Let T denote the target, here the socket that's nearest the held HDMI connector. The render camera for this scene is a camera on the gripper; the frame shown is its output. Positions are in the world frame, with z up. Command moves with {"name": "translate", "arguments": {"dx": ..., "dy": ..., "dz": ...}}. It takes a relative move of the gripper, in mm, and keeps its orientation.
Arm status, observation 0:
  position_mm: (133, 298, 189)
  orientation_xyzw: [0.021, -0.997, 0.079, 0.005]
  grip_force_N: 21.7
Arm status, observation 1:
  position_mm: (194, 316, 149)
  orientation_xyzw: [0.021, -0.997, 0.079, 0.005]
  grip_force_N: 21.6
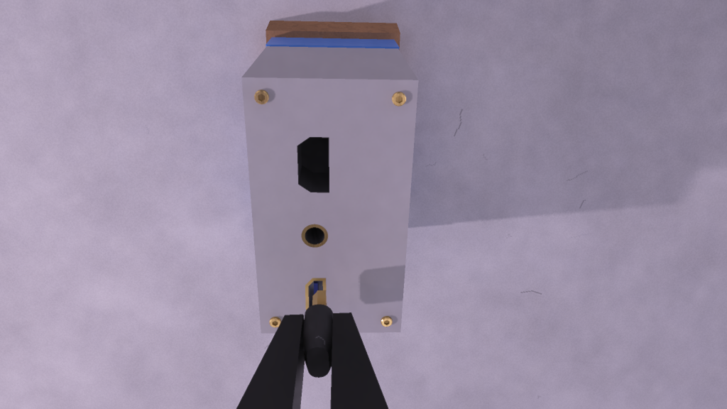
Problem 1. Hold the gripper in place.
{"name": "translate", "arguments": {"dx": 0, "dy": 0, "dz": 0}}
